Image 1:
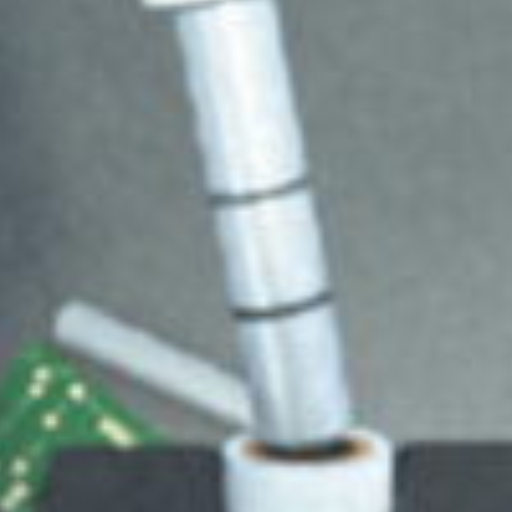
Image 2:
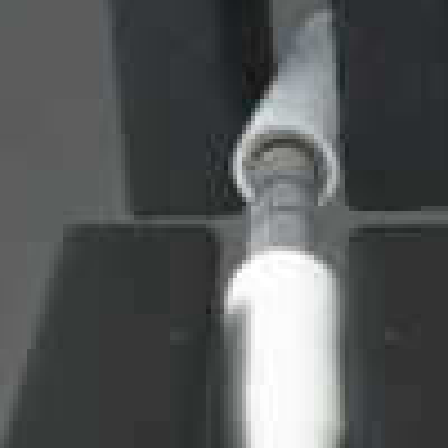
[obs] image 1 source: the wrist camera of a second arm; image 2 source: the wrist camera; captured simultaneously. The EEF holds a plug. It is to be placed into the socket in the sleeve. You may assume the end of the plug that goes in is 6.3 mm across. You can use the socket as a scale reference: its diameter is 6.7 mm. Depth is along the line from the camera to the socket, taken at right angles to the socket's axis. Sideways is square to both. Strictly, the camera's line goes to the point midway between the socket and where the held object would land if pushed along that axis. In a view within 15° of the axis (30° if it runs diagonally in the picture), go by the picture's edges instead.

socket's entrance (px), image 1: (307, 448)
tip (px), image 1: (307, 440)
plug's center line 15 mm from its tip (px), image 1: (264, 218)
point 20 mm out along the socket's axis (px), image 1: (305, 145)
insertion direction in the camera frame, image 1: [0.01, 0.99, 0.15]
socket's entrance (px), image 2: (285, 169)
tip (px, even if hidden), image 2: (284, 171)
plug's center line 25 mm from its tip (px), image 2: (284, 278)
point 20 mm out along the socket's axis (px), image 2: (246, 254)
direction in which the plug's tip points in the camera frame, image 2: [-0.01, -0.25, 0.97]
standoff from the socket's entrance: 0.5 mm
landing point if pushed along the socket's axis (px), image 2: (285, 169)
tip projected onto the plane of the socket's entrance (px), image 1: (307, 448)
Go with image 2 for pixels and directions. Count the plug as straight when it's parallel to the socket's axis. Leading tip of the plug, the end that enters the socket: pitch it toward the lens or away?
Toward the lens
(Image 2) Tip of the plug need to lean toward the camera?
Yes
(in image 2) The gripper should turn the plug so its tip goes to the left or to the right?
So the tip goes to the right.
